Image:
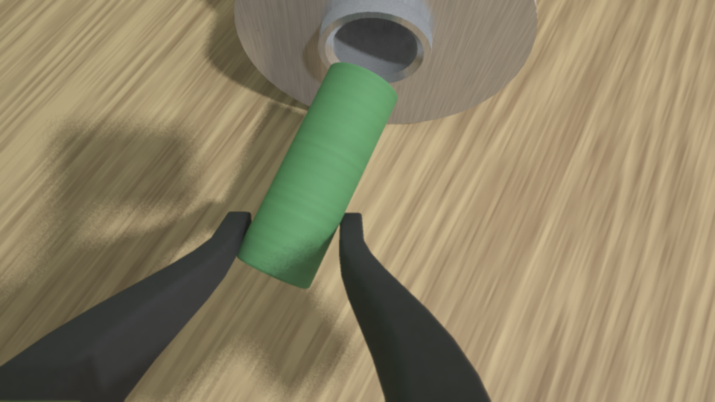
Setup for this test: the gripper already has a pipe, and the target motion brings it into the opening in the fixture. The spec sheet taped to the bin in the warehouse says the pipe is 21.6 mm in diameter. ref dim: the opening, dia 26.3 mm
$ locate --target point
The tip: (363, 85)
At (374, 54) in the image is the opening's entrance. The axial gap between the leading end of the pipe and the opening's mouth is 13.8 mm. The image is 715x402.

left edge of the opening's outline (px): (331, 49)
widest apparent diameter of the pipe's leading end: 75 px
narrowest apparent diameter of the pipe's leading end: 29 px
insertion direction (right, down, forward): [0.11, -0.93, 0.35]
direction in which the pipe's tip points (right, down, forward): [0.42, -0.90, 0.14]
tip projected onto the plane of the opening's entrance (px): (367, 46)
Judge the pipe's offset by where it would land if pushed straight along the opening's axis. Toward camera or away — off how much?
3 mm toward the camera.
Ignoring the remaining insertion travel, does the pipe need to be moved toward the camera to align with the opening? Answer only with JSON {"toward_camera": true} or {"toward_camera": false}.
{"toward_camera": false}
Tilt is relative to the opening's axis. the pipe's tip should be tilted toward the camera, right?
no
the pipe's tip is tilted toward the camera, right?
yes
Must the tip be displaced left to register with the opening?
no
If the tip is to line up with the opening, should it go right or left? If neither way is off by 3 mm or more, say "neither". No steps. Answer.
neither
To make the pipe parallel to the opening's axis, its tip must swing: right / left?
left
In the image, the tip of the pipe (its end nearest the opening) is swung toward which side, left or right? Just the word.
right
